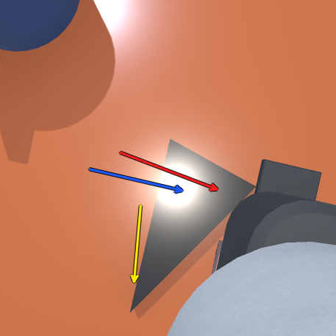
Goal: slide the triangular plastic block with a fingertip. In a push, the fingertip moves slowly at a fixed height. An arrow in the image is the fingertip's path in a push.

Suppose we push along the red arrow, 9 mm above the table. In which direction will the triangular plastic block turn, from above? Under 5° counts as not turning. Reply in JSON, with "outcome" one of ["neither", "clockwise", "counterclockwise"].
{"outcome": "clockwise"}
